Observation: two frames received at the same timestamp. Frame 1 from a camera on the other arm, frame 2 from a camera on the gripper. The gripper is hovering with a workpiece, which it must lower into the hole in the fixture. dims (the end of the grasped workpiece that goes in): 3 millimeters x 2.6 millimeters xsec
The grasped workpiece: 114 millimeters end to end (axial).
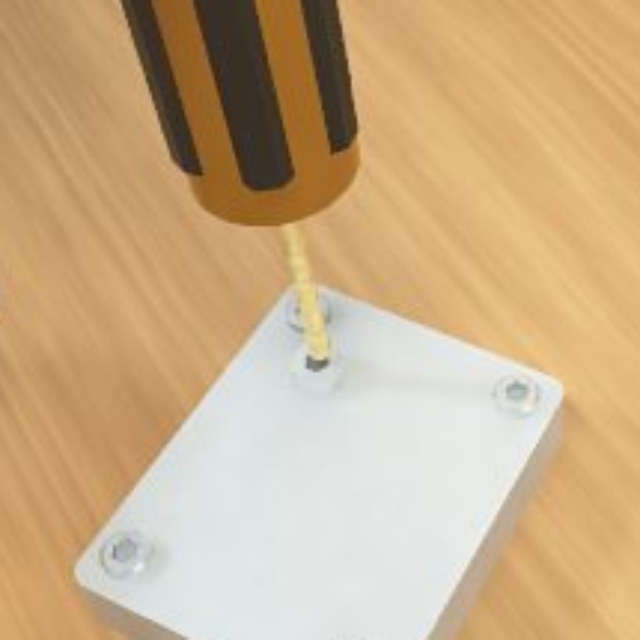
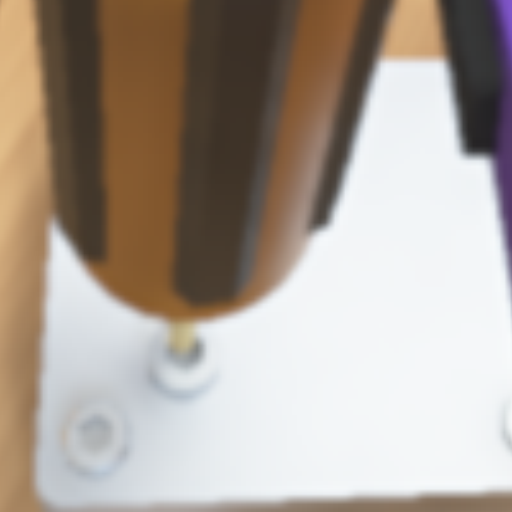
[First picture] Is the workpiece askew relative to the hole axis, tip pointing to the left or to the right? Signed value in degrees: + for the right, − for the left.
1

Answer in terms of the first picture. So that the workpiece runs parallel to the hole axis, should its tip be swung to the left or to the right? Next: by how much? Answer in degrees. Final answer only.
Left, 1°

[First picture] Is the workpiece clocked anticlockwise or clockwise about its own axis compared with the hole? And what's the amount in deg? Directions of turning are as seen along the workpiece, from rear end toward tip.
Hard to tell from this view: somewhere between 33° clockwise and 4° anticlockwise. I'd look again from closer, or from another side.
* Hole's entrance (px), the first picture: [316, 360]
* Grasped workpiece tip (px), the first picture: [321, 352]
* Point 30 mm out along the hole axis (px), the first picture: [285, 216]
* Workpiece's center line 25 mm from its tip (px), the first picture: [291, 233]
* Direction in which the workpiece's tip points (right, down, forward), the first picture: [0.02, 0.68, 0.73]
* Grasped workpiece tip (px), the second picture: [181, 338]
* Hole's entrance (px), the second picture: [185, 351]
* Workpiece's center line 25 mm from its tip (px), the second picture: [188, 246]
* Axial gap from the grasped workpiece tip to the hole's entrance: 1.7 mm
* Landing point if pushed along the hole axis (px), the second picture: [181, 343]
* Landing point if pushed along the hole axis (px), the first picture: [322, 359]
